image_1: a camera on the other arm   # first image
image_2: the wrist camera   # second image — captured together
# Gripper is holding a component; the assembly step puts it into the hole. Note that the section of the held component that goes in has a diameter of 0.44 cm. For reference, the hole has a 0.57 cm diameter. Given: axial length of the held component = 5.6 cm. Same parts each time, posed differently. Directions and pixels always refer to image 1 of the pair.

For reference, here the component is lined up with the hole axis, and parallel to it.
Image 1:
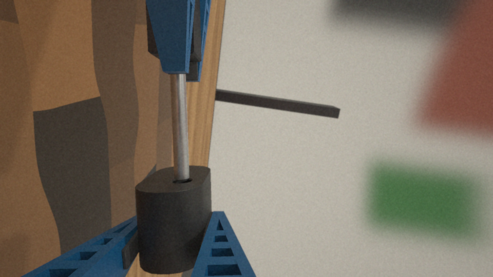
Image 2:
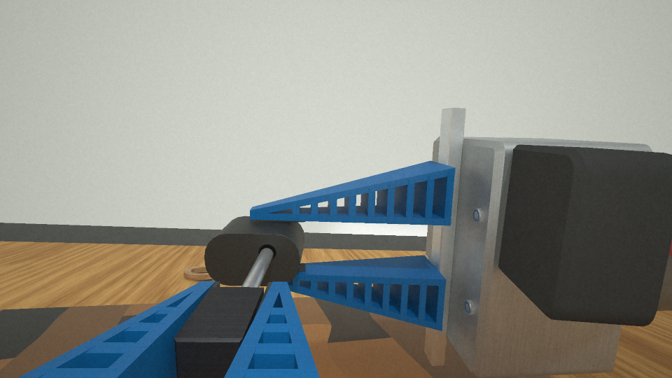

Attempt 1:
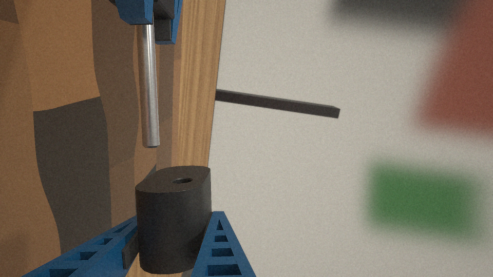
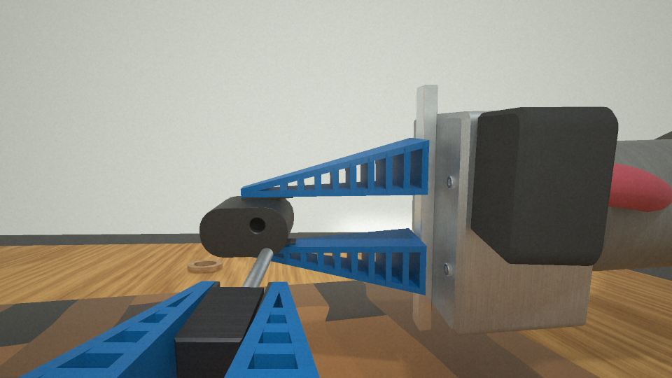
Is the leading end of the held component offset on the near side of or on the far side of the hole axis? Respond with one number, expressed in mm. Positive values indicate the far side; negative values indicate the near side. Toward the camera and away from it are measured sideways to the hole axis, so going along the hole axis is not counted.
-3.1
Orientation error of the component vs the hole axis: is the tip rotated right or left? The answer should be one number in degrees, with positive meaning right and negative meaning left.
0
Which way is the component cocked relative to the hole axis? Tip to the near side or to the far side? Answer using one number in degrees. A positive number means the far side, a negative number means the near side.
0

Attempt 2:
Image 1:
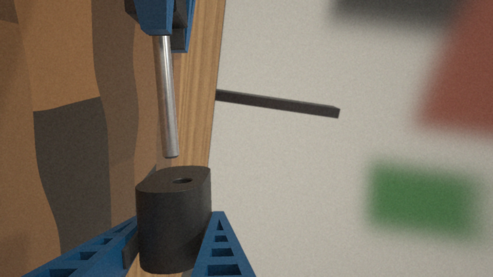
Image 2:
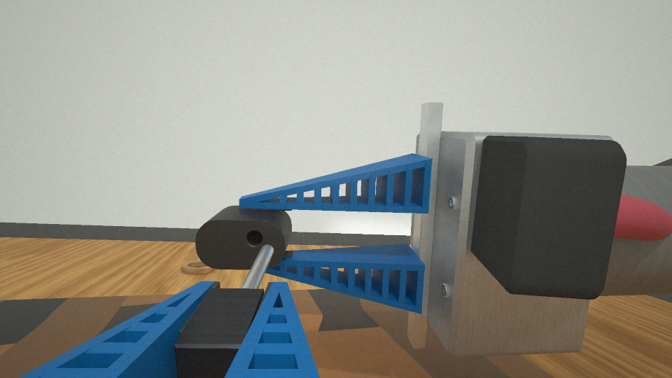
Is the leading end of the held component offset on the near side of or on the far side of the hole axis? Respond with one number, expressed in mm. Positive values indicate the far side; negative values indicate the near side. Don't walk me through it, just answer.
-5.8
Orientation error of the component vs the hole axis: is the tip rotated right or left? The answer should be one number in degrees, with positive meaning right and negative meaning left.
2
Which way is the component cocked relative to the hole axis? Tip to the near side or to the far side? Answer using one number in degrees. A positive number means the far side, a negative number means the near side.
-1

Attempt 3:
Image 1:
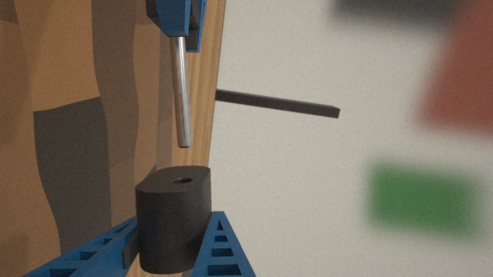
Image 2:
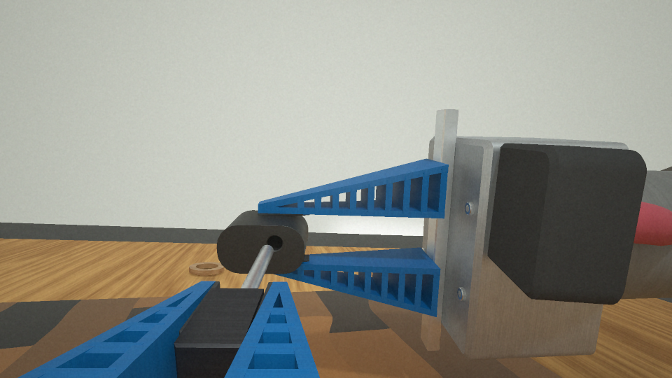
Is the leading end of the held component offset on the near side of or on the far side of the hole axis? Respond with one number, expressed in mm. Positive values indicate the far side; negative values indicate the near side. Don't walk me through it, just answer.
0.5
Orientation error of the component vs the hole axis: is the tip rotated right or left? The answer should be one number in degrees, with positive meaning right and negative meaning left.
2
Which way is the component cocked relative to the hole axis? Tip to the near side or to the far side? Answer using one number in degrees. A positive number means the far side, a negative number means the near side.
-1

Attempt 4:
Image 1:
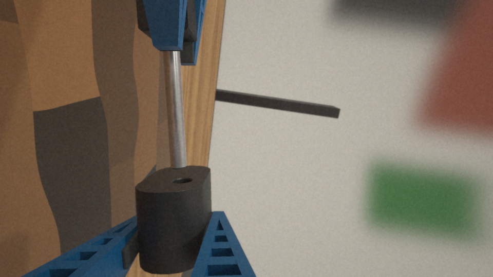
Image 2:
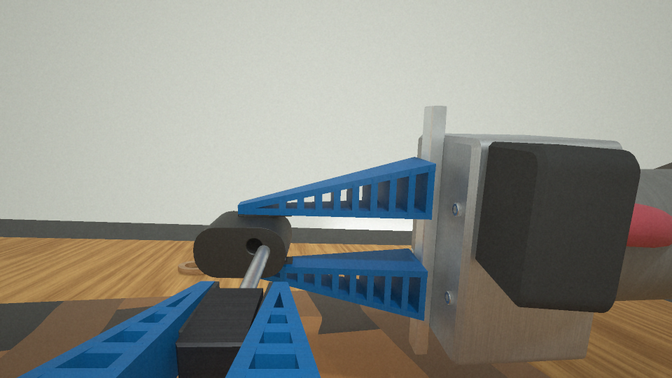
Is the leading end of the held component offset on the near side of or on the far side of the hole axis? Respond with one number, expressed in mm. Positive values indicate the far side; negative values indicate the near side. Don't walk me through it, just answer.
-4.4
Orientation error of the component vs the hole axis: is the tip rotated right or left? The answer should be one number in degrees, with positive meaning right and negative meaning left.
1
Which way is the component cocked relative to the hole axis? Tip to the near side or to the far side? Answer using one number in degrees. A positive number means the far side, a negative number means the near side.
0
